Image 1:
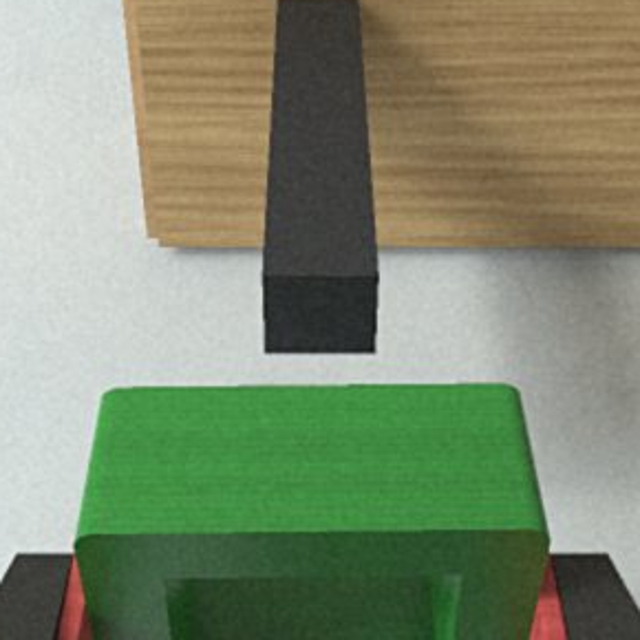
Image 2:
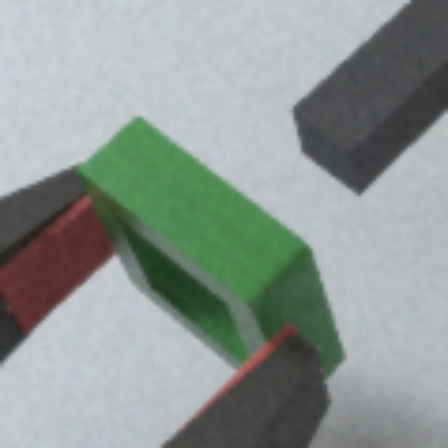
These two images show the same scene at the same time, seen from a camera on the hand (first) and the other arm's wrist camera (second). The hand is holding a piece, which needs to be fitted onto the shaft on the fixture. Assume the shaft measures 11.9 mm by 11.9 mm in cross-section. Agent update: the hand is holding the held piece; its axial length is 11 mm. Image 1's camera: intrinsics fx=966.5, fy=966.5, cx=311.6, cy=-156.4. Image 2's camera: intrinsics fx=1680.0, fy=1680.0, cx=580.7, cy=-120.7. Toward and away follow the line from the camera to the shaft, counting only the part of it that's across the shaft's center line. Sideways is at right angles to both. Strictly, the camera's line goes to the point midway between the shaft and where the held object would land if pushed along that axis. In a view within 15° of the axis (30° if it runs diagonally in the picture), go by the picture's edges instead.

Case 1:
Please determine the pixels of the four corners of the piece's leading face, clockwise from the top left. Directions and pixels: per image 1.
(98, 384), (522, 380), (486, 598), (135, 603)

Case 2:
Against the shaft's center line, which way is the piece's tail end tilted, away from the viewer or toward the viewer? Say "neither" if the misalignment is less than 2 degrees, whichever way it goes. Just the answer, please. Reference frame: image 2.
neither

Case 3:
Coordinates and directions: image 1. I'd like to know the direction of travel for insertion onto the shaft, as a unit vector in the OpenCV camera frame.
[0.00, -0.44, 0.90]

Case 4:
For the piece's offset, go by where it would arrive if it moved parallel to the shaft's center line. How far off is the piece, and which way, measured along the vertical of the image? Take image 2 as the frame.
1.0 mm toward the bottom

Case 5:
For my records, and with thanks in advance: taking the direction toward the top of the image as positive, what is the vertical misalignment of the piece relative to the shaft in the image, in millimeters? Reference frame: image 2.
-1.0 mm

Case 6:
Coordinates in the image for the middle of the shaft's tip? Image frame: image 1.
(320, 316)

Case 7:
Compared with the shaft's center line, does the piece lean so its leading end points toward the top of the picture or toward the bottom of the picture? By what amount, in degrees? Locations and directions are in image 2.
Up, 1 degree

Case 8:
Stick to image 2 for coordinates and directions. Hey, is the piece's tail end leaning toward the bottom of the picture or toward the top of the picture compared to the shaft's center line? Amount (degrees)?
Down, 1 degree

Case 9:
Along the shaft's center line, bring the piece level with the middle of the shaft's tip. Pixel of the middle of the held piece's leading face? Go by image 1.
(311, 340)

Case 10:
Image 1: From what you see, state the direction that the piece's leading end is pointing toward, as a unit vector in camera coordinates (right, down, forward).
[-0.01, -0.47, 0.88]

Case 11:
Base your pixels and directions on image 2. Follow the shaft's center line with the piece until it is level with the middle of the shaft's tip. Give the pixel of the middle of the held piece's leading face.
(324, 163)

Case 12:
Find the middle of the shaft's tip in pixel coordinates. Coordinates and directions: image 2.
(325, 152)

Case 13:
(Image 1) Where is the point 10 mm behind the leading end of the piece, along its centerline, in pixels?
(312, 633)

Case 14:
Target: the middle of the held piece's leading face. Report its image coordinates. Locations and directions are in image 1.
(311, 501)

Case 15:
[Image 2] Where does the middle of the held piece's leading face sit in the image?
(244, 238)

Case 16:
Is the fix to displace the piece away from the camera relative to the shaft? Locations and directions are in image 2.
No

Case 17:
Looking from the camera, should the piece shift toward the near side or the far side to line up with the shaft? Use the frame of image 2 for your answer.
Near side
